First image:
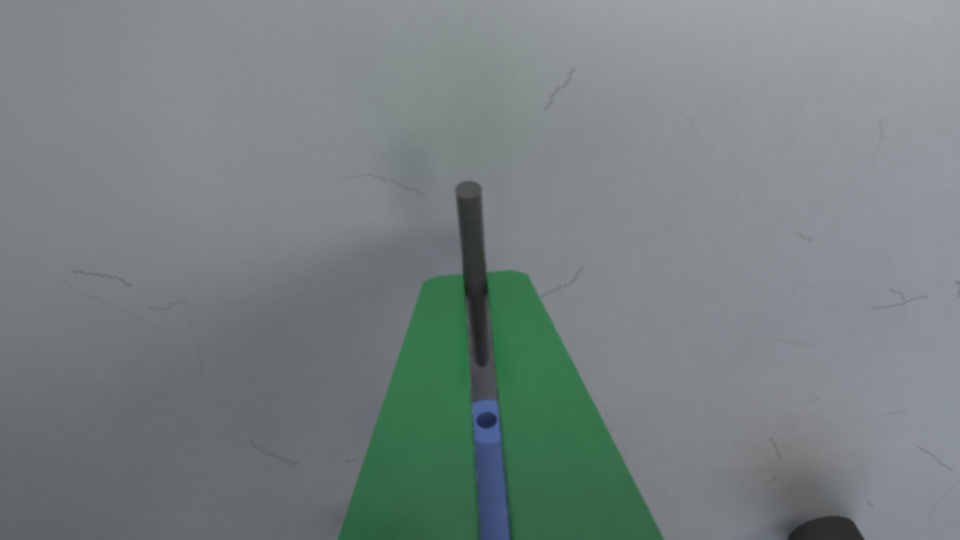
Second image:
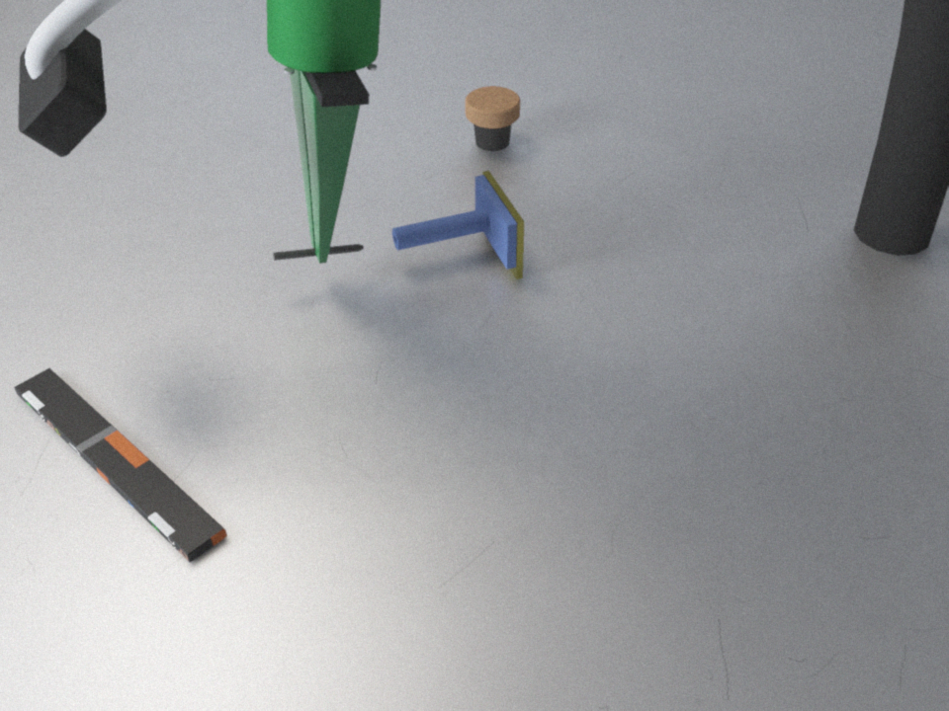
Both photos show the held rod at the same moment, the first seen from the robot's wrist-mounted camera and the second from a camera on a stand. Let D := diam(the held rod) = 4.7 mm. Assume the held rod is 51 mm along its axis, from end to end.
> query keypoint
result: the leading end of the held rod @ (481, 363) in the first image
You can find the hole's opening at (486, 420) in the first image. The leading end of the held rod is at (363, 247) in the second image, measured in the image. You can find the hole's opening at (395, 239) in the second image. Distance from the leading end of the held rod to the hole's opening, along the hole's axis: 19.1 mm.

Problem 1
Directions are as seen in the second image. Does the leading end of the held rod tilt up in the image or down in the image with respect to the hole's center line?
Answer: Down
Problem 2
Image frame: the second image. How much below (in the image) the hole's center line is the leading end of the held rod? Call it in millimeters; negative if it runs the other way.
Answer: 0.5
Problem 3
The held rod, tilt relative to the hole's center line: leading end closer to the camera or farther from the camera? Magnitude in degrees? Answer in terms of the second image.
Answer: Farther, 4°
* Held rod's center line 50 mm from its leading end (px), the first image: (468, 195)
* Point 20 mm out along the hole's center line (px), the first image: (481, 362)
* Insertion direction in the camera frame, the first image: [0.06, 0.77, 0.64]
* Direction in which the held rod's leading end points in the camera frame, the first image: [0.05, 0.68, 0.73]
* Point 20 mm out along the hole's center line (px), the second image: (361, 246)
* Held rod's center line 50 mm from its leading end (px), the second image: (275, 256)
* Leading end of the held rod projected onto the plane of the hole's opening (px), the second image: (395, 240)
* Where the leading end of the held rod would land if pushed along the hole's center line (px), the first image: (486, 417)
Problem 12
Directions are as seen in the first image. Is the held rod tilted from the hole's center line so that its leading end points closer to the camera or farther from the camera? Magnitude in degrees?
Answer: Farther, 7°
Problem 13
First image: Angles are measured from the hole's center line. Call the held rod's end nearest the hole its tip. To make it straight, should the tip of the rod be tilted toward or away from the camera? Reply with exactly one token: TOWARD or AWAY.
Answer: TOWARD
